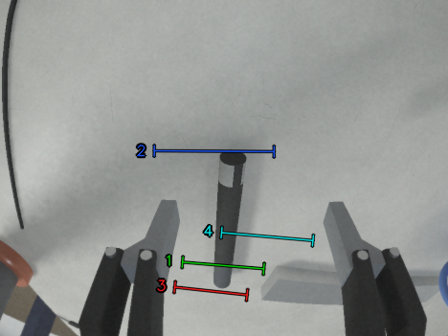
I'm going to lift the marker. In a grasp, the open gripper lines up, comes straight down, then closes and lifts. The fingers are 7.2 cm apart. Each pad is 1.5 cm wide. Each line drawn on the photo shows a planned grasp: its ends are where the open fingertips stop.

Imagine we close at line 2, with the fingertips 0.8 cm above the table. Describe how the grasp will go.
It's held firmly, and lifts cleanly.
